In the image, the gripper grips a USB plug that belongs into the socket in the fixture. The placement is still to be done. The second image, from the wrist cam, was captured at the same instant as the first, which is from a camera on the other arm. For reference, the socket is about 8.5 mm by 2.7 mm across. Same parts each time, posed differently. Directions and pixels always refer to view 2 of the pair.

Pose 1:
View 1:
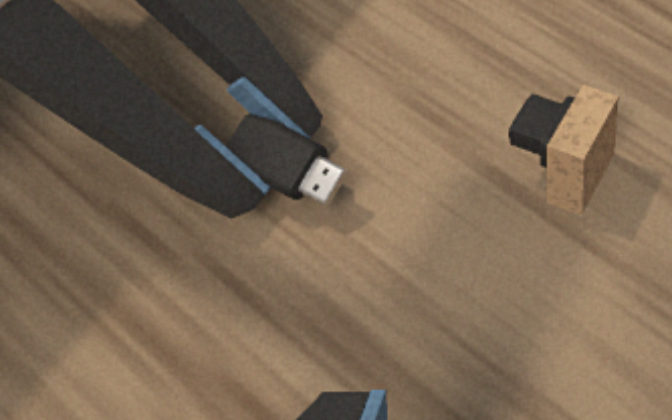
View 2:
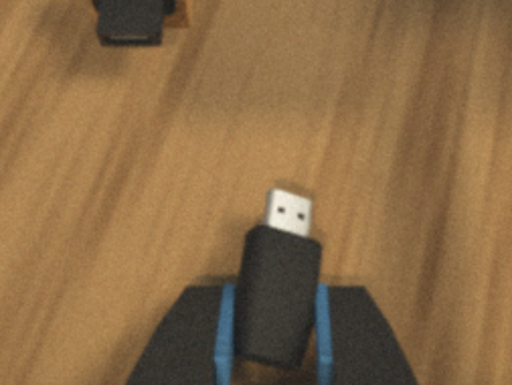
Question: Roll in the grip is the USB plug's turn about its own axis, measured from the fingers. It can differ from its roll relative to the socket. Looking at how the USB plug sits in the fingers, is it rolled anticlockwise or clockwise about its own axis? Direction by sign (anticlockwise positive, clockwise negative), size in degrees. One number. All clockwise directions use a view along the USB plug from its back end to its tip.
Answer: -27

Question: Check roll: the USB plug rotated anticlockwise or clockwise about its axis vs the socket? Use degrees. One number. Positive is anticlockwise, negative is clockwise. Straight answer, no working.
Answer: -27

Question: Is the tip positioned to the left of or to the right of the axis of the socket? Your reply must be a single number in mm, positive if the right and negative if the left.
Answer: 29.0

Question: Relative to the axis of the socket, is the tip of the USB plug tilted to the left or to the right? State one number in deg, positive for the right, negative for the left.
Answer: 8

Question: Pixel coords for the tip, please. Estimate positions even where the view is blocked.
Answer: (290, 195)

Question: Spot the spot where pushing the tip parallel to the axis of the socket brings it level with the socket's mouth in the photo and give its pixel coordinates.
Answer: (290, 52)

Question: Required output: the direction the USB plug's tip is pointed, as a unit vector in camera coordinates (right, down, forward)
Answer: [0.13, -0.82, 0.56]

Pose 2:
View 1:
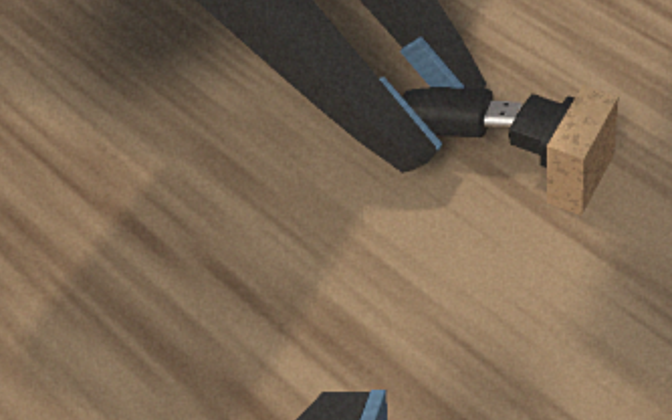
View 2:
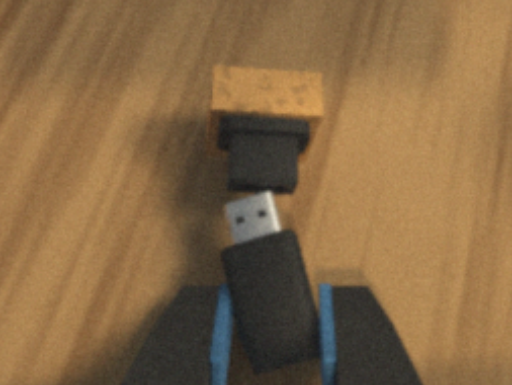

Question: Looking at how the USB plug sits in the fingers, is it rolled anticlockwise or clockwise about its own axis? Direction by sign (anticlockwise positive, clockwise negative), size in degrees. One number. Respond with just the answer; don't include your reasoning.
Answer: 8

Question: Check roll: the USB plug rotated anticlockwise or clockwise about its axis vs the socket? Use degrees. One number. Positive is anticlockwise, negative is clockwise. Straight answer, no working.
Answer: 17

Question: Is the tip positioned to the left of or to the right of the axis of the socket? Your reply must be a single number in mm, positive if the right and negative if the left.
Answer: -2.3

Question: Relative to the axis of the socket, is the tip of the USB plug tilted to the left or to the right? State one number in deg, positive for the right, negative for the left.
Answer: -15

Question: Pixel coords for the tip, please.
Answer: (247, 198)

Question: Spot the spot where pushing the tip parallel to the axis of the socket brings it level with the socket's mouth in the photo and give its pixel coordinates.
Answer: (247, 191)

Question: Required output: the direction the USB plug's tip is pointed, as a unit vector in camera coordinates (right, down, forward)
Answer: [-0.26, -0.87, 0.43]
